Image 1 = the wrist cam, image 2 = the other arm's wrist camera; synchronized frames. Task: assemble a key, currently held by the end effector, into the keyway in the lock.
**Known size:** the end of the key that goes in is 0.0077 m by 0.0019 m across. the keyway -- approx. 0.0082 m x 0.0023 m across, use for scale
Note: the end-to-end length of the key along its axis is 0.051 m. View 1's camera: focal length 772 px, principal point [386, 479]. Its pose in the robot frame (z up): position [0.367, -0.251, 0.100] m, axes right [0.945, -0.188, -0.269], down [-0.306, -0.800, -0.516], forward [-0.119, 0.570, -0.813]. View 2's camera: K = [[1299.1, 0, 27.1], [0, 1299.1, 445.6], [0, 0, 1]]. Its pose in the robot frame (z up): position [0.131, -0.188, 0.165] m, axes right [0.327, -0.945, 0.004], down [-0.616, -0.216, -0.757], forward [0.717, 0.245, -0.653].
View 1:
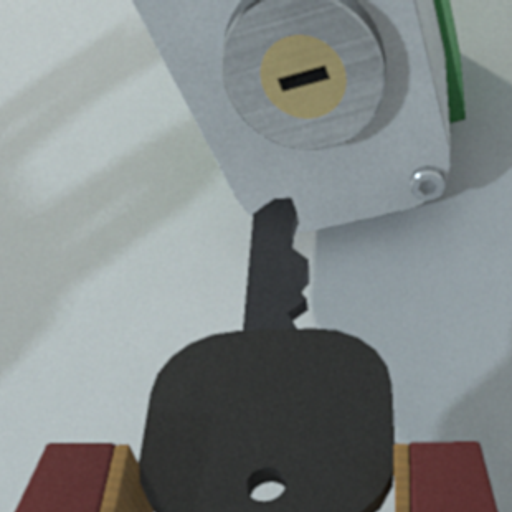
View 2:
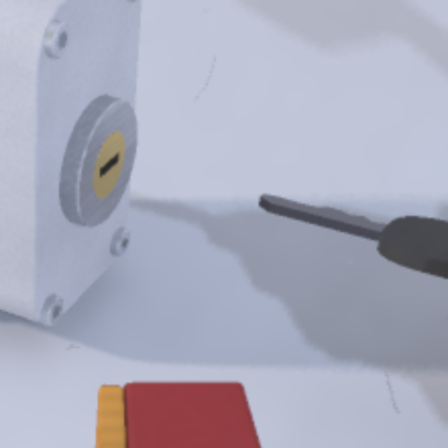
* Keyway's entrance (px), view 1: [303, 78]
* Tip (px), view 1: [283, 203]
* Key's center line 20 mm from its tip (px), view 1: [277, 310]
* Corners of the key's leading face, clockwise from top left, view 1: [274, 198], [291, 197], [293, 209], [276, 209]
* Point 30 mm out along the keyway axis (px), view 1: [290, 201]
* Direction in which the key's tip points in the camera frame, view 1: [-0.04, -0.84, 0.54]
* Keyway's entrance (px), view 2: [109, 165]
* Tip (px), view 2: [261, 199]
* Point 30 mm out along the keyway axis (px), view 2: [246, 204]
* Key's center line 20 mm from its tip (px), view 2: [362, 226]
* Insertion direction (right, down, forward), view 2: [-0.86, -0.33, 0.38]
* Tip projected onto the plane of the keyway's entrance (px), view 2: [109, 157]
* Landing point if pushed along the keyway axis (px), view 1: [299, 67]
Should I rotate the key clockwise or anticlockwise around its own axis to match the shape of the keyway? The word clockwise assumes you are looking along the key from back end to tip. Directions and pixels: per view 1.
Anticlockwise
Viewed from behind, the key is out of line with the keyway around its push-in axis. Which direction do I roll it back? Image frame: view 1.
Counterclockwise
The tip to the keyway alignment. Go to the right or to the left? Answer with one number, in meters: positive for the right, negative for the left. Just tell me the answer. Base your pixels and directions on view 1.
0.001
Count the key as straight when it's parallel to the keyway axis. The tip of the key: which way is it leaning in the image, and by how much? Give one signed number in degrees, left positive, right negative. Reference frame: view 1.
2°
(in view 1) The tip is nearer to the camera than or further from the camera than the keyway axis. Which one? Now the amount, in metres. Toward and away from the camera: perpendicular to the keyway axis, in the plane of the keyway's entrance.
0.002 m nearer
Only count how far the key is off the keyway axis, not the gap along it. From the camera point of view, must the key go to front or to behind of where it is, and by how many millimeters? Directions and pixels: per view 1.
To behind, 2 mm
